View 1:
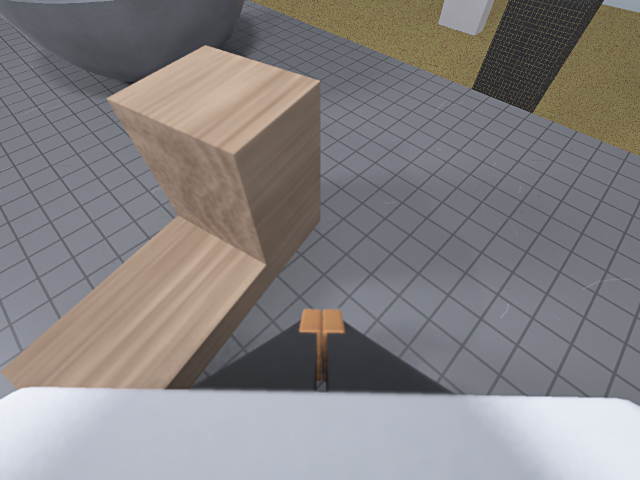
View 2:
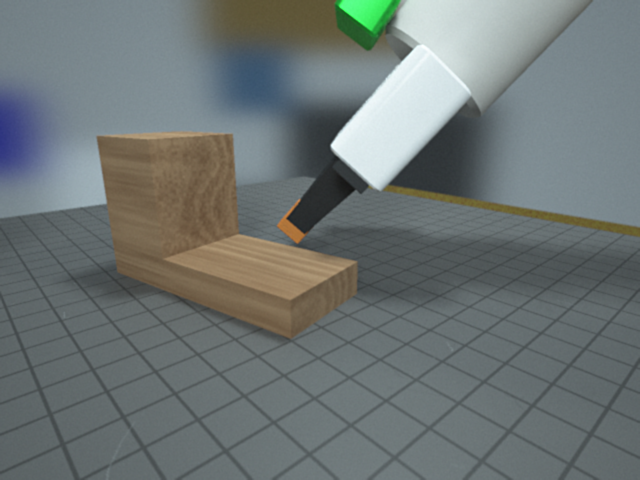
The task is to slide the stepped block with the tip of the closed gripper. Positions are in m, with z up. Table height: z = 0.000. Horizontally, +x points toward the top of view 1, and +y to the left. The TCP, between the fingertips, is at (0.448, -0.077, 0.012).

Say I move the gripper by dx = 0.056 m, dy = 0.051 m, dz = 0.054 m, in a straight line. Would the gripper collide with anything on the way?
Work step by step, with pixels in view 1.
Path of the gripper's tip: (322, 331) to (174, 118)
Height above the table: 0.012 m to 0.066 m
After 0.034 m, a finger hits the stepped block at (257, 234).
Answer: Yes
